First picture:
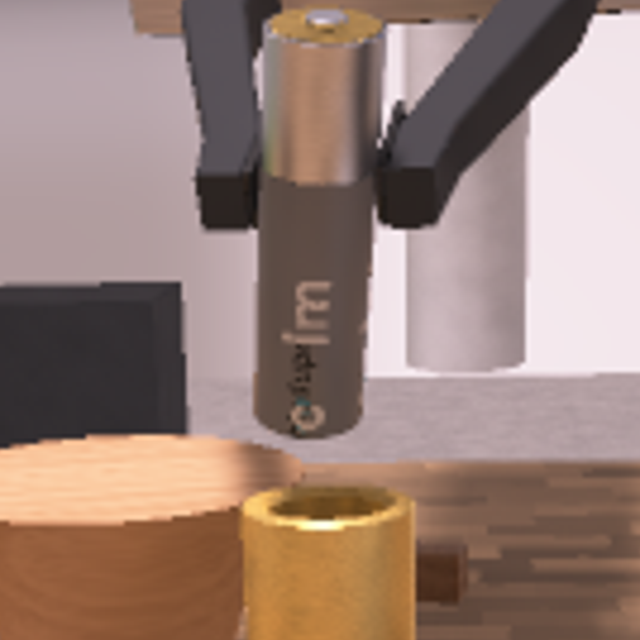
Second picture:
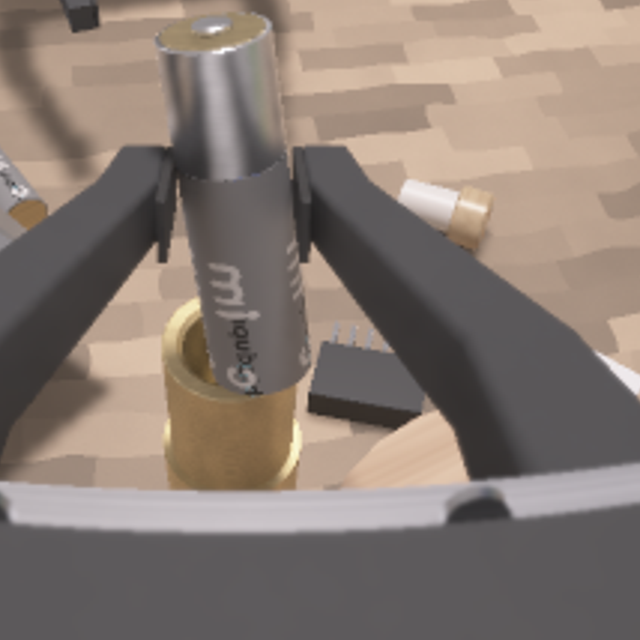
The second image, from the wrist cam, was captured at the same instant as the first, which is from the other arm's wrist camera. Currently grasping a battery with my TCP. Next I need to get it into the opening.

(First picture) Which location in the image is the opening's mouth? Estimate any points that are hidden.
[327, 502]

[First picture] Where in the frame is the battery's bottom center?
[307, 413]

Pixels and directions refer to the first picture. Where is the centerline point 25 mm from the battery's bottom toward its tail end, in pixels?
[313, 276]

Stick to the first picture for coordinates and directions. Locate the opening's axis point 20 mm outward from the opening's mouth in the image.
[325, 380]

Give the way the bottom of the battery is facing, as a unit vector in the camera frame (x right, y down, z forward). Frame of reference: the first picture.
[-0.01, 0.82, 0.58]

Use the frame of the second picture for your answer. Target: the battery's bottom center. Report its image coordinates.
[261, 364]

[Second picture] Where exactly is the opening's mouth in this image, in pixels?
[230, 342]

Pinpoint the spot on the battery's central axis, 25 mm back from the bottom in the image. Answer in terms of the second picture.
[244, 251]

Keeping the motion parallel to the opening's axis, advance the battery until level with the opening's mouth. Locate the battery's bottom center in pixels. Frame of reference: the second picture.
[260, 398]

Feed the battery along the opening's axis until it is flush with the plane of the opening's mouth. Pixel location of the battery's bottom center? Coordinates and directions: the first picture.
[309, 483]

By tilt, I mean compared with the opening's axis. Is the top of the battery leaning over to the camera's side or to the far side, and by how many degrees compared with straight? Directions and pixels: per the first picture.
To the camera's side, 18 degrees.

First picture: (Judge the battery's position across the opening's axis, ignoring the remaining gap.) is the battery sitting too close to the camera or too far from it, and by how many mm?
too far from the camera, 14.2 mm

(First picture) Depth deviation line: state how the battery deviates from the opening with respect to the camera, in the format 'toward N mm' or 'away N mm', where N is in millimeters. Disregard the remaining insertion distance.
away 14.2 mm

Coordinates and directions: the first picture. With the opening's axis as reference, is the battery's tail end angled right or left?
right

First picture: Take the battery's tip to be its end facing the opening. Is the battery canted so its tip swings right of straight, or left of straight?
Left

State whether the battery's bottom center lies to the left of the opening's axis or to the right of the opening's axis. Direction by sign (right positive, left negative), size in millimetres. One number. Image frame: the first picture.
-3.0

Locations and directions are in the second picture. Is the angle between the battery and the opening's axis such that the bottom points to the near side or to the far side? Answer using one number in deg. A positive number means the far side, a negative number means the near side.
-17

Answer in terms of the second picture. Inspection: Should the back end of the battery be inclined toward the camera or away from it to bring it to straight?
The back end should be inclined 17° toward the camera.
